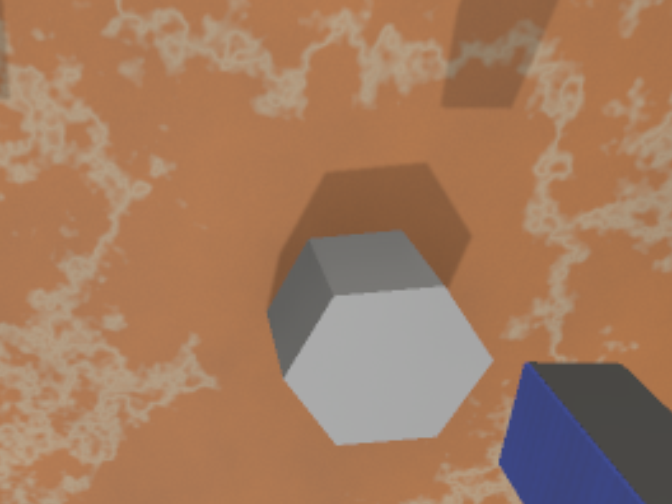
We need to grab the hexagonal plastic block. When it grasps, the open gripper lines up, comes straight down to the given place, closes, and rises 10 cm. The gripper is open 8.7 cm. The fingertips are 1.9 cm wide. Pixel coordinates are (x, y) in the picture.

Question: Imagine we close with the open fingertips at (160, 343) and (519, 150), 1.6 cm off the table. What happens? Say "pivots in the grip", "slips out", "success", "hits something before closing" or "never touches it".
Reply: slips out
